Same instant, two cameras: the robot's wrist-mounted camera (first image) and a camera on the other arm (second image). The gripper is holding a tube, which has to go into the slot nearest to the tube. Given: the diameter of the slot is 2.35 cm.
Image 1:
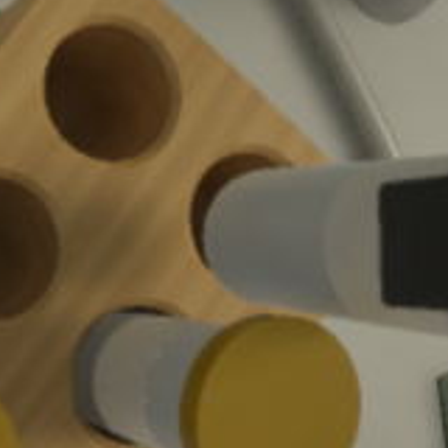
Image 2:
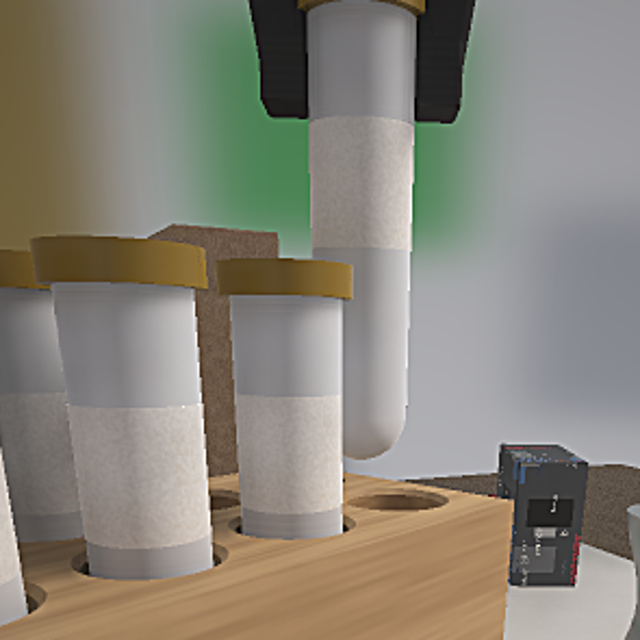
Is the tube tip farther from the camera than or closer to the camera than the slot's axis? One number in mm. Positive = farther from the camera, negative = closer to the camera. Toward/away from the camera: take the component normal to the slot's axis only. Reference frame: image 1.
-8.2
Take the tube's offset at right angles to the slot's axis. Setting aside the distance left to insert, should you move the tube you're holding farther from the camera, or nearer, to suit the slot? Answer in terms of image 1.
Farther
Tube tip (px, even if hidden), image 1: [238, 236]
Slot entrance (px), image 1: [252, 219]
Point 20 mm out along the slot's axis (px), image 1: [310, 214]
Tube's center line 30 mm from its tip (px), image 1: [336, 240]
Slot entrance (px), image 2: [394, 498]
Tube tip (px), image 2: [360, 458]
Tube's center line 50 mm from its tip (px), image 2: [361, 211]
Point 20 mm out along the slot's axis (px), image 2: [395, 412]
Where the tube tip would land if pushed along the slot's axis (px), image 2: [360, 501]
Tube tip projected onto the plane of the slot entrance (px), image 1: [211, 237]
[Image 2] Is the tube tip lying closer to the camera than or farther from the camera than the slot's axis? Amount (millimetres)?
Closer, 3.0 mm
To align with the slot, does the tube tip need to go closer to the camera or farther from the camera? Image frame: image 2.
Farther
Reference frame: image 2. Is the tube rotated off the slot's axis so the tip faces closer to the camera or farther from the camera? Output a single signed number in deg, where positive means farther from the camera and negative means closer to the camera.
2
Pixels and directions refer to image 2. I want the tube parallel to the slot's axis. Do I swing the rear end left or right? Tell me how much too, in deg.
0°
